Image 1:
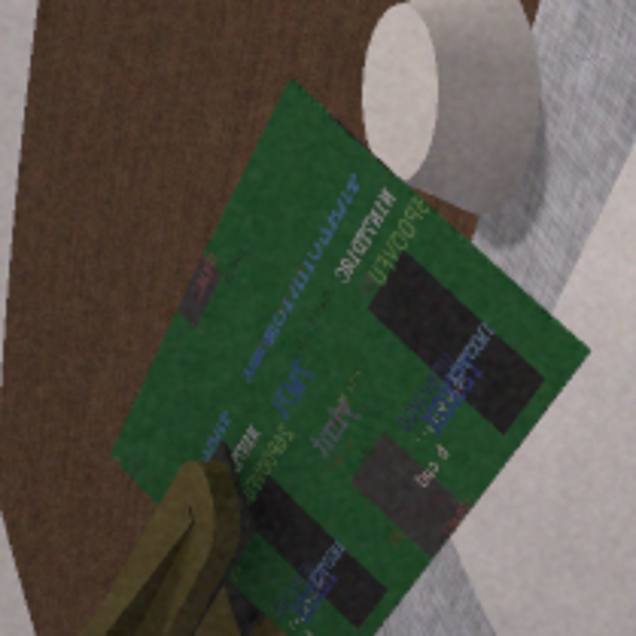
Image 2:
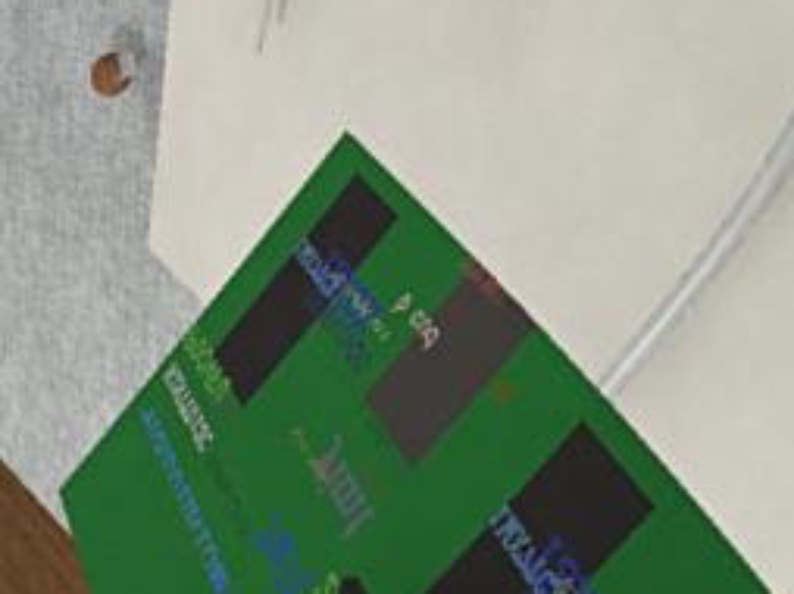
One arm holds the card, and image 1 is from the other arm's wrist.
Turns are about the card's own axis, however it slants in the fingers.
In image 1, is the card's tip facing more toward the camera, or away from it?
toward
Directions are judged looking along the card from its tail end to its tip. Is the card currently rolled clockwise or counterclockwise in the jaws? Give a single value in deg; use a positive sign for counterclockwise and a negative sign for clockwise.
-30.9
